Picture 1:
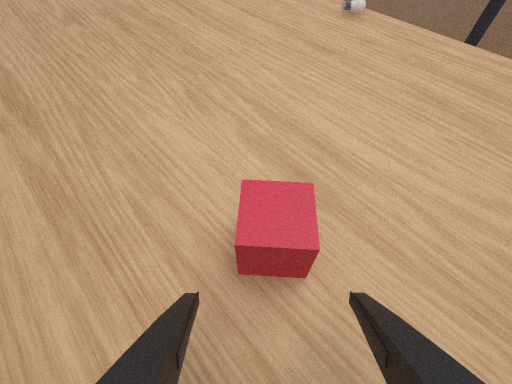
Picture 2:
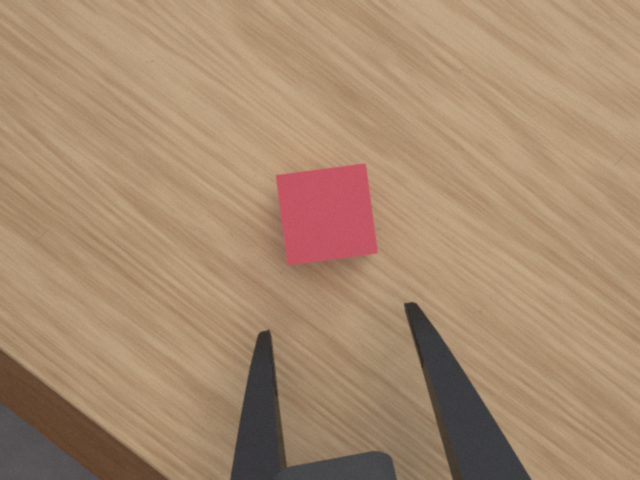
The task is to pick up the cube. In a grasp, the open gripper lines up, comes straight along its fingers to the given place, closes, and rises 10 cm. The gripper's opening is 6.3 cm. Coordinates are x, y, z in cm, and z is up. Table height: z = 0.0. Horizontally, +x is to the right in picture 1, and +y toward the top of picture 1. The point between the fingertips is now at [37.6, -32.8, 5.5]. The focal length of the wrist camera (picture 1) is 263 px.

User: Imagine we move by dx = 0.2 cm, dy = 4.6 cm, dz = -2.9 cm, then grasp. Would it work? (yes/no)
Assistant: yes
